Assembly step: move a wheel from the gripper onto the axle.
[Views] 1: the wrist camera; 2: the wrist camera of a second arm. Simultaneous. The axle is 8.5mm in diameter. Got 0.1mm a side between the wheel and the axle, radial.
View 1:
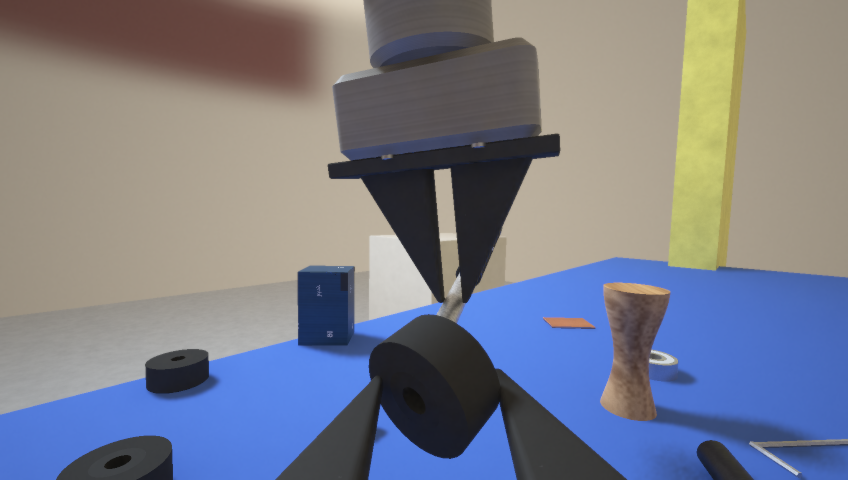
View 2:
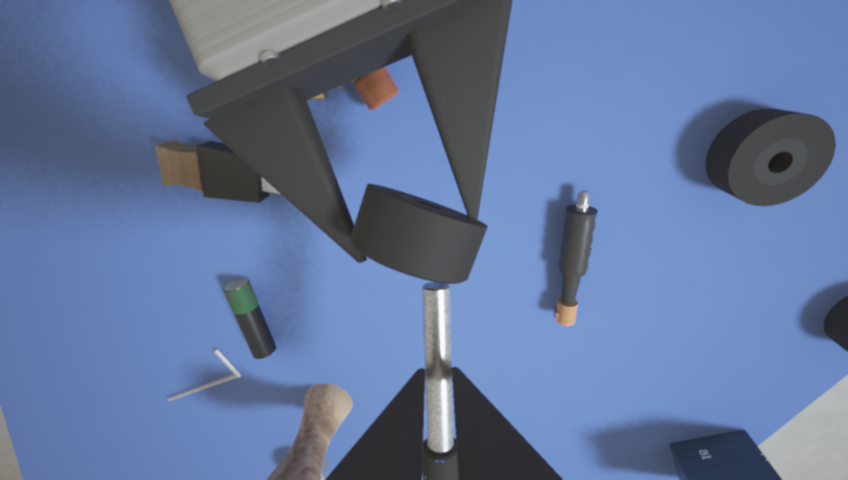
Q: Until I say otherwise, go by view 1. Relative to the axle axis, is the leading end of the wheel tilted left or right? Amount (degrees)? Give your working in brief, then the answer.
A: Leading end at (449, 366)
10 mm back along its center line: (429, 385)
If it were straight, that would be at (440, 388)
The difference has a component of 11.2 px left
At about 3.43 px/mm, that's 11.2 / 3.43 = 3.3 mm
Its rear end leans asin(3.3 / 10) = 19° that way, so its leading end points right
Answer: right, 19°
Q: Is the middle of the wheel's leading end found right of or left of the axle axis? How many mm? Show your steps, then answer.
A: Leading end at (449, 366), axle at (433, 345)
Gap along the axis ≈ 8.0 mm
Pushed straight on, it lands at (455, 350)
Its miss has a component of 22.5 px right
Scale that way ≈ 2.98 px/mm
Offset = 22.5 / 2.98 = 7.6 mm
Answer: right, 7.6 mm
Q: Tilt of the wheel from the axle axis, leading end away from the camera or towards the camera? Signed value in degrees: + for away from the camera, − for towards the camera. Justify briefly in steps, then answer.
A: Leading end at (449, 366)
10 mm back along its center line: (429, 385)
If it were straight, that would be at (440, 388)
The difference has a component of 3.8 px away from the camera
At about 2.48 px/mm, that's 3.8 / 2.48 = 1.5 mm
Its rear end leans asin(1.5 / 10) = 9° that way, so its leading end points towards the camera
Answer: -9
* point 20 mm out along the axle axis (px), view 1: (413, 386)
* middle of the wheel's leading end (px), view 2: (409, 258)
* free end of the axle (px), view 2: (435, 284)
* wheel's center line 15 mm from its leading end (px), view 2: (425, 211)
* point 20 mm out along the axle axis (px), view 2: (433, 218)
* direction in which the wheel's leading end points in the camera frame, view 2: [-0.33, 0.93, 0.17]
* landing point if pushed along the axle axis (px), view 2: (410, 284)
